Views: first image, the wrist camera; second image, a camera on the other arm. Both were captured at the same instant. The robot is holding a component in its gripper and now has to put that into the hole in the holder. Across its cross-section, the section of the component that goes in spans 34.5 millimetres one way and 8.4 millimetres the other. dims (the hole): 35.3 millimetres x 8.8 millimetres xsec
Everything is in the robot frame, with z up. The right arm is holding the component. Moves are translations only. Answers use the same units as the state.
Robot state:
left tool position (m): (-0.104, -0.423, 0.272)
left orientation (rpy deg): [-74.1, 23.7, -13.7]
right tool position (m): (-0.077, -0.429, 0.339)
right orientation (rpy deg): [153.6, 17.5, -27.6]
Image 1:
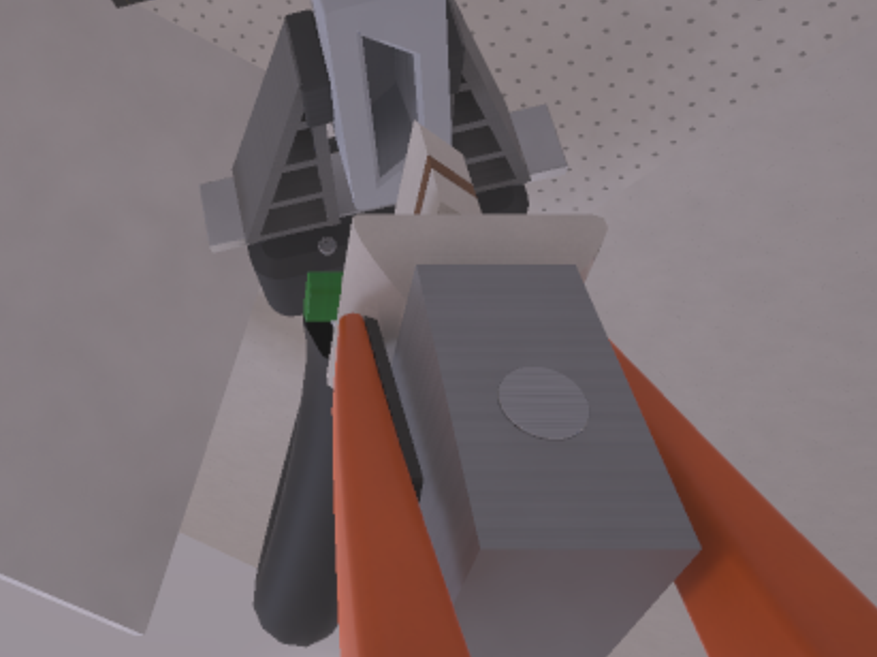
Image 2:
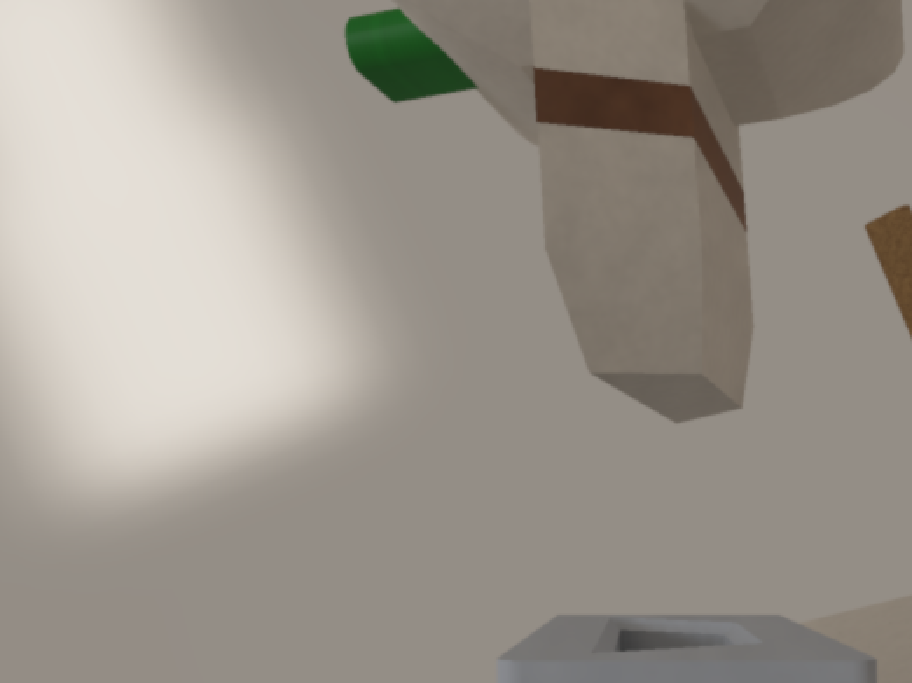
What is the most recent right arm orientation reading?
[153.6, 17.5, -27.6]
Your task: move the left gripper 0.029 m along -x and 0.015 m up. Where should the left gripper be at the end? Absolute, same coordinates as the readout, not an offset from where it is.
(-0.133, -0.423, 0.287)
